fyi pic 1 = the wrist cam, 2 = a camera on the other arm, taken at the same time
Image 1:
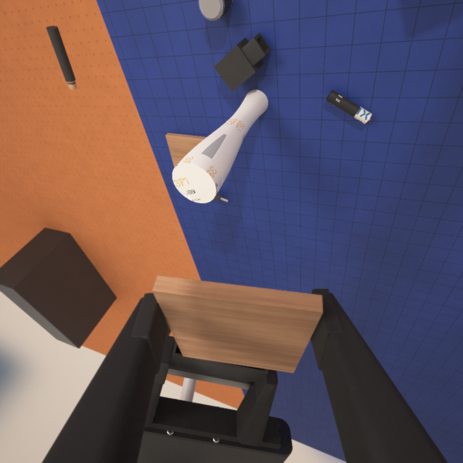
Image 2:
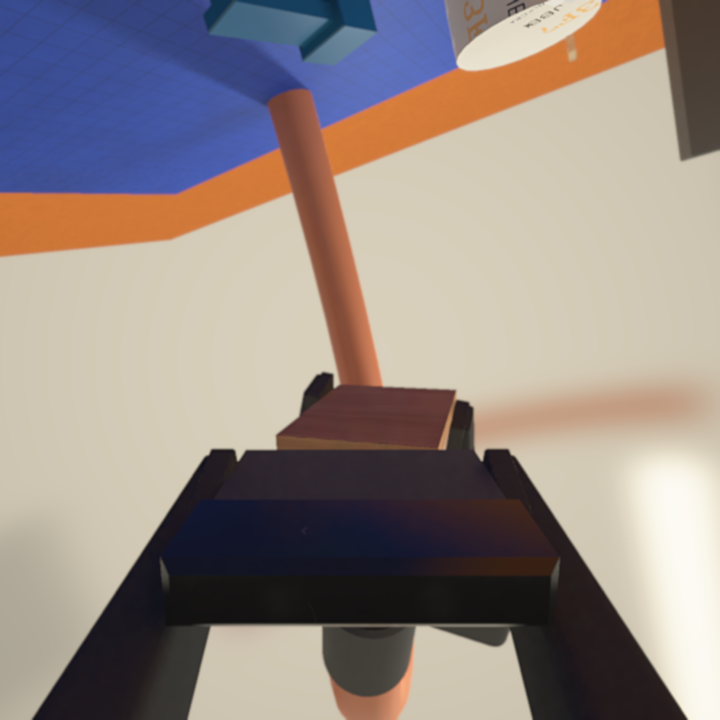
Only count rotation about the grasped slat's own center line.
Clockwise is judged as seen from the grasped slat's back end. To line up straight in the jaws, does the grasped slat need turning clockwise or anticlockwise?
Anticlockwise

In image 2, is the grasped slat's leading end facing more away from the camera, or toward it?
Toward

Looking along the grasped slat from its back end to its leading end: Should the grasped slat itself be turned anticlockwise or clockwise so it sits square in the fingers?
Anticlockwise

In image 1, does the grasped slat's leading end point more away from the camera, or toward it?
Away

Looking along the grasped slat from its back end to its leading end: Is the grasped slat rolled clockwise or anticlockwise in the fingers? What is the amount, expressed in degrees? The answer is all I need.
Clockwise, 9°

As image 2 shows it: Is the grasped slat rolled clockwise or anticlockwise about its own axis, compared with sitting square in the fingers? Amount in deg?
Anticlockwise, 9°
